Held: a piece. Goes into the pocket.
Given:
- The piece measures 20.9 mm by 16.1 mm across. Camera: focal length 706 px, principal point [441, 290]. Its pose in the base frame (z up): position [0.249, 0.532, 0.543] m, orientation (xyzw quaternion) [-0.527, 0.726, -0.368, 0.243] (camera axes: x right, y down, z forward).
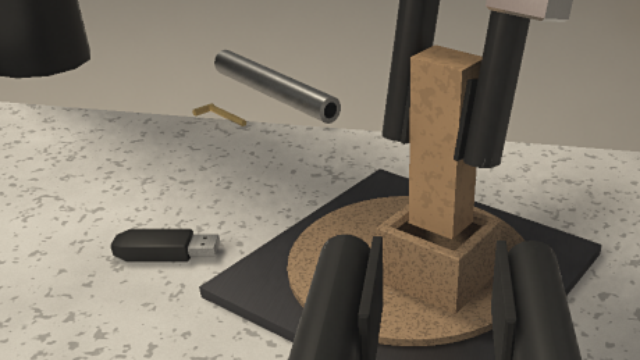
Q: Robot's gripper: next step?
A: It's lined up and straight, so slide it straight in.
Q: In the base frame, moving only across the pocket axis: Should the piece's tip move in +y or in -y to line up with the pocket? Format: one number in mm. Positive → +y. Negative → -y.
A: 0.8
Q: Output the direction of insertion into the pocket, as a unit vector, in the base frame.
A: [0.00, 0.00, -1.00]
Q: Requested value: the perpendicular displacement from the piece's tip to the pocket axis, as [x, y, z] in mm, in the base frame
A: [-0.6, 0.8, 0.0]
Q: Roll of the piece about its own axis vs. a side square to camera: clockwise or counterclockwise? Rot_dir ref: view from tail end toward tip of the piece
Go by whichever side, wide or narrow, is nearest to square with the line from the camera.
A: Clockwise
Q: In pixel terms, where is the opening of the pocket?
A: [439, 223]
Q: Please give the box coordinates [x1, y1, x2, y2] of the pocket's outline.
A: [395, 202, 482, 247]
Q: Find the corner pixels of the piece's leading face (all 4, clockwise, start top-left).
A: [408, 223], [429, 206], [472, 221], [452, 239]
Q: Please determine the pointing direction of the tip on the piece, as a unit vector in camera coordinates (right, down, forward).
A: [-0.04, 0.79, 0.61]
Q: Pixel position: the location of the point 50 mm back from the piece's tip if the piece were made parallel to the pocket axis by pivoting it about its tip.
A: [445, 106]
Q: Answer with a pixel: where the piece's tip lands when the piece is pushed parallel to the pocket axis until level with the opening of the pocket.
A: [440, 222]
